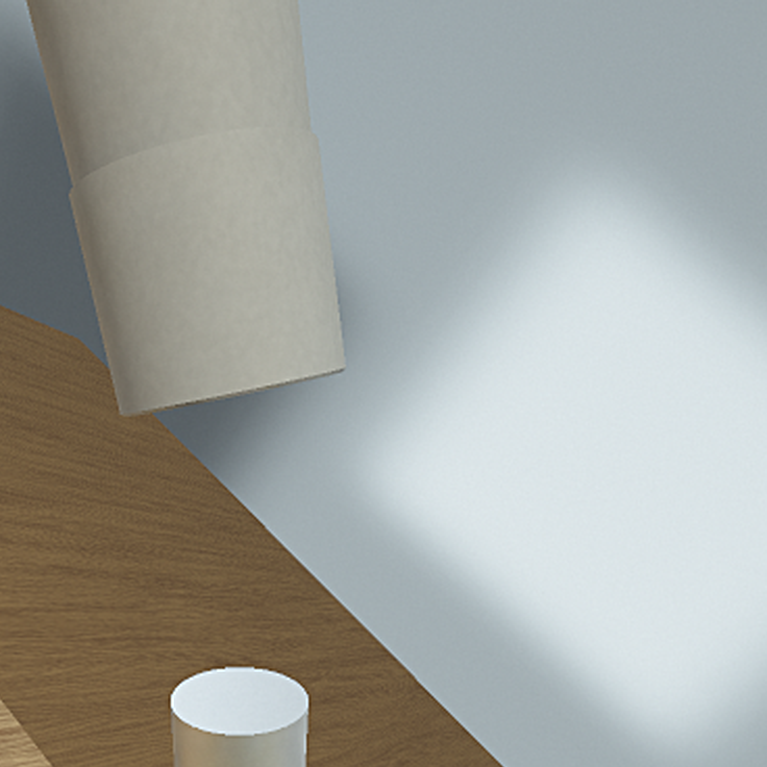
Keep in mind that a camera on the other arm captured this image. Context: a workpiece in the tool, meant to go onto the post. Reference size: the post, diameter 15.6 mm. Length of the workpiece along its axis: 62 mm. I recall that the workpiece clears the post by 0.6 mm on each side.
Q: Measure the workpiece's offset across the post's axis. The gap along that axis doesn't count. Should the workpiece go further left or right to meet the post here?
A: right
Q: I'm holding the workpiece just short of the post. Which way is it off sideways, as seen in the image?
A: Left.
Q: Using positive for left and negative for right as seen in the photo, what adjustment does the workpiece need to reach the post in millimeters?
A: -1 mm
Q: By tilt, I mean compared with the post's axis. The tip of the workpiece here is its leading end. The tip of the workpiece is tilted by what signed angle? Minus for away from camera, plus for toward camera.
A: +7°
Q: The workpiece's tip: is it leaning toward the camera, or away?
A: toward
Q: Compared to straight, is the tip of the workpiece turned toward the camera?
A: Yes
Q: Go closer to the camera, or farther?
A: Closer.
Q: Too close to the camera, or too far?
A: Too far.
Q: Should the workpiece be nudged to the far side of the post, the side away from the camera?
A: No
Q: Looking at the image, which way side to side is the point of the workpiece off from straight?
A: Right
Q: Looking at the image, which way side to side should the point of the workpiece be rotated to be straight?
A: Left
